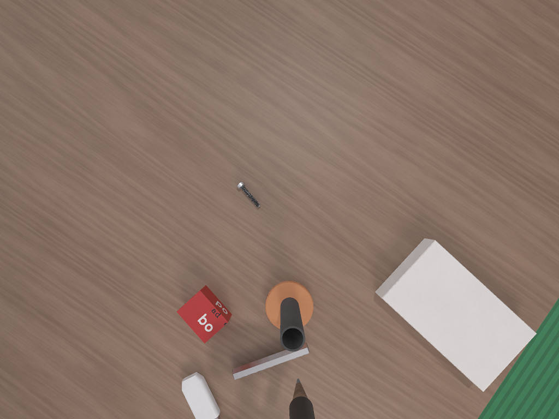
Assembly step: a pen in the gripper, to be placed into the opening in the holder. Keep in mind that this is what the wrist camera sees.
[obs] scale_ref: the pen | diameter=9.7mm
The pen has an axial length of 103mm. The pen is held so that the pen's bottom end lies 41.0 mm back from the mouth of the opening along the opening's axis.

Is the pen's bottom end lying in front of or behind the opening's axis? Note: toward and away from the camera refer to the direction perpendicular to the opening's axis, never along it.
Behind
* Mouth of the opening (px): x=292, y=338
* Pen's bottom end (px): x=298, y=379
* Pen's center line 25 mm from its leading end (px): x=302, y=416
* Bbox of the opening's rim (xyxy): [282, 328, 303, 349]
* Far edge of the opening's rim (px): x=293, y=349
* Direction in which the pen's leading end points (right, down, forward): [0.00, 0.02, 1.00]
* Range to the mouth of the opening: 19.4 cm
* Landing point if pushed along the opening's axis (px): x=294, y=341
